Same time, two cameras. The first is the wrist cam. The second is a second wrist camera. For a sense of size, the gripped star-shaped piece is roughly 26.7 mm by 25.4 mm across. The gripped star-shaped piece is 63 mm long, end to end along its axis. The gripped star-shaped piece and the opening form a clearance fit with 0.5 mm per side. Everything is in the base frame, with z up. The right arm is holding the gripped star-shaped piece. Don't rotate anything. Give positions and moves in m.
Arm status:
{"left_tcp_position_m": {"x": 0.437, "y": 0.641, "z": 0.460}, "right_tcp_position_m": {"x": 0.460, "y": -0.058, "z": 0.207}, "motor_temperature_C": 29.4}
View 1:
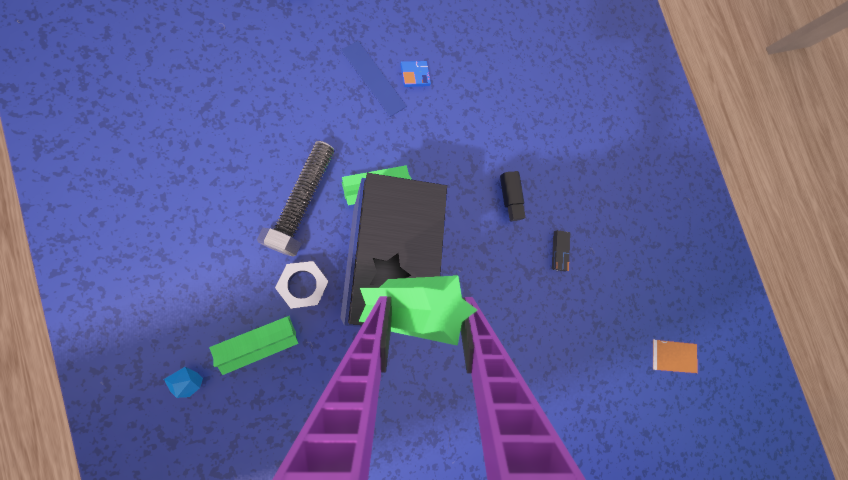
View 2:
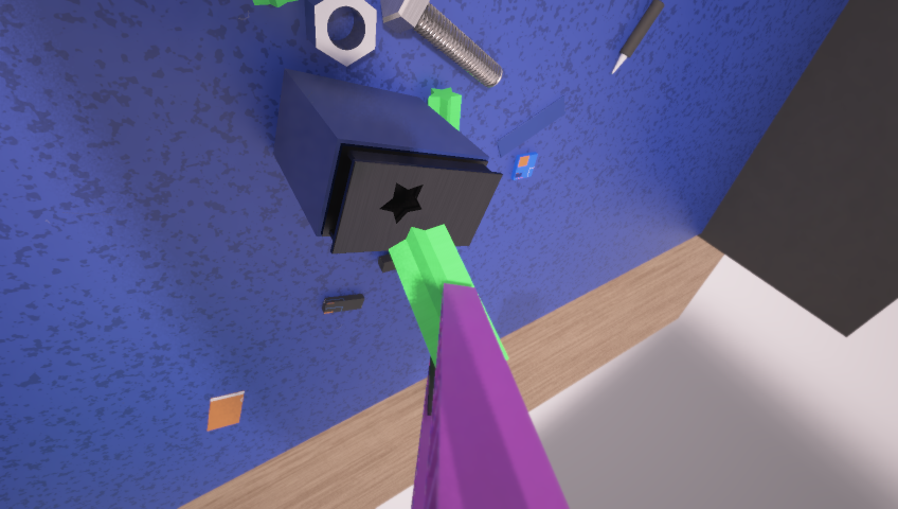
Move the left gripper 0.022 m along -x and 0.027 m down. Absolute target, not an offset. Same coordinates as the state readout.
{"x": 0.415, "y": 0.641, "z": 0.433}
